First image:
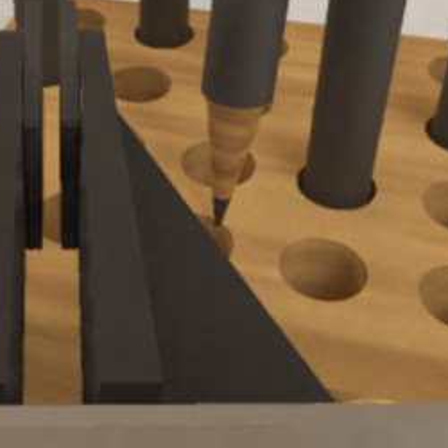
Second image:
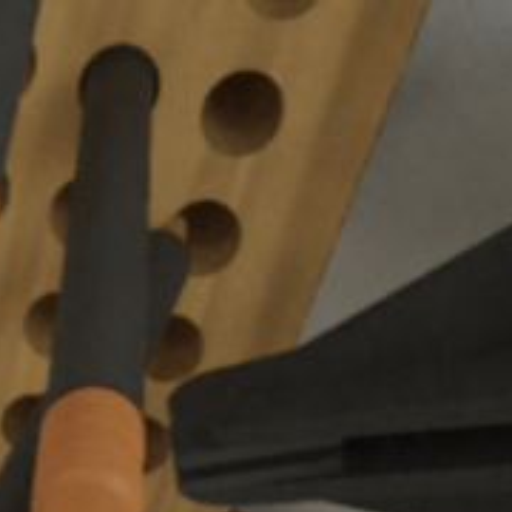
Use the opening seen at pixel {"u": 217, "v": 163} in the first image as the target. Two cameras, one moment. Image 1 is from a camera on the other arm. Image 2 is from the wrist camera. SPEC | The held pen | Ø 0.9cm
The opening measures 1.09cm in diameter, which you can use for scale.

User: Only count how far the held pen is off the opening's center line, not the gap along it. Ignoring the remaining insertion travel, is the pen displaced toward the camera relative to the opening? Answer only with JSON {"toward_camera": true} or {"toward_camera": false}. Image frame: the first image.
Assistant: {"toward_camera": true}
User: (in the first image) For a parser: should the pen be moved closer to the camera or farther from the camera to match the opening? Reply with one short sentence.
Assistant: It should be moved farther from the camera.
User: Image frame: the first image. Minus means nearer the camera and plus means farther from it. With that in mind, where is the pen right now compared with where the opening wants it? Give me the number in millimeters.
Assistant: -13.2 mm
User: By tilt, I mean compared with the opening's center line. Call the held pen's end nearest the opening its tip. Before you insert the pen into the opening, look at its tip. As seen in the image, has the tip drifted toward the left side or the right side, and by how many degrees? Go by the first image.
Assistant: The left side, 3.8 degrees
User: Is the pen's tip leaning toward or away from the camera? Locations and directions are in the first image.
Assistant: It's leaning toward the camera.
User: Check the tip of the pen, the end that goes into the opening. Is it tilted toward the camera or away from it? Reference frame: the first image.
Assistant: Toward the camera
